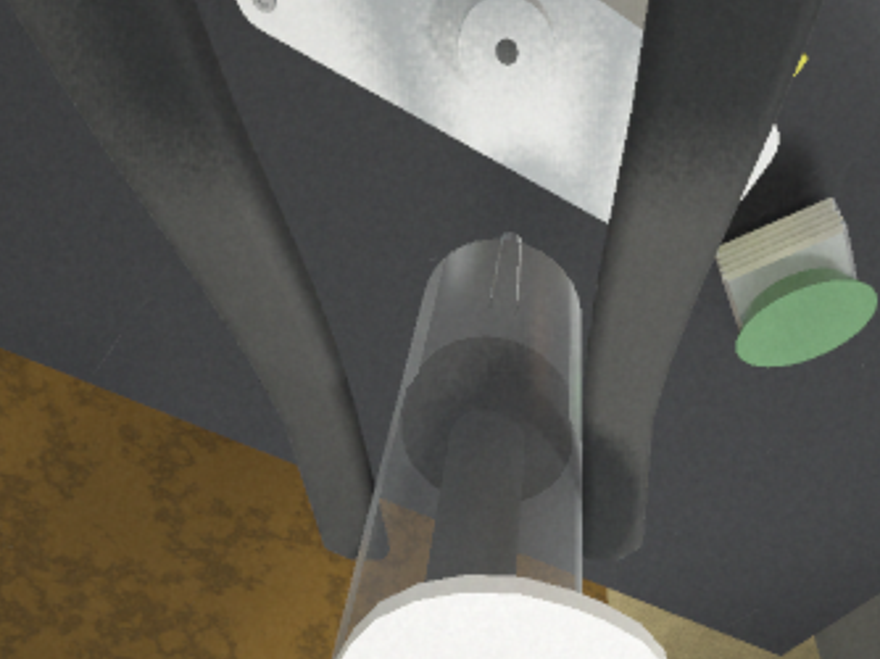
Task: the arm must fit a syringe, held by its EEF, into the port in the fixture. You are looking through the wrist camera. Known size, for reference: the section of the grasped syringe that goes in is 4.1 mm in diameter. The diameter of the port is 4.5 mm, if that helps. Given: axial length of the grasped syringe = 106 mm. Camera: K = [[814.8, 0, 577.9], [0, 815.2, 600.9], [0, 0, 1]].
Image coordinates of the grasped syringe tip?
[511, 242]
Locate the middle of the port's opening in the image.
[506, 52]
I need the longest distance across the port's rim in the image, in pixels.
27 px
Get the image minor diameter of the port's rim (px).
23 px
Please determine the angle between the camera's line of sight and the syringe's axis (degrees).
25 degrees
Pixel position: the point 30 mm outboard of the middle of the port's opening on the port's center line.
[508, 123]
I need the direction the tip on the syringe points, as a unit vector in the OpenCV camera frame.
[0.00, -0.75, 0.66]
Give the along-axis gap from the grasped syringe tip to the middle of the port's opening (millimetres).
56.8 mm
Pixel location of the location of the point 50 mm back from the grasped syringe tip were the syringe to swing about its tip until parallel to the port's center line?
[515, 472]
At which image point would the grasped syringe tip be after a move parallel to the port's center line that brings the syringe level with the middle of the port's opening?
[508, 85]
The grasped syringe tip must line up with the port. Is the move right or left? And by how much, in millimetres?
Left, 0.2 mm
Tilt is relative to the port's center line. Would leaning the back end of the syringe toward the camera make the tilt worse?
Yes
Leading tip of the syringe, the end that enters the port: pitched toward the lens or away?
Away
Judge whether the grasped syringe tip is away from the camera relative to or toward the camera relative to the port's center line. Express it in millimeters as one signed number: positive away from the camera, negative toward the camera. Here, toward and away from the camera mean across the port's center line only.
5.7
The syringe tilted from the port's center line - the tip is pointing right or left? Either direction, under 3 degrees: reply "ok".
Right
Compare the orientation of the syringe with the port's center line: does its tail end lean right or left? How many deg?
Left, 4 degrees
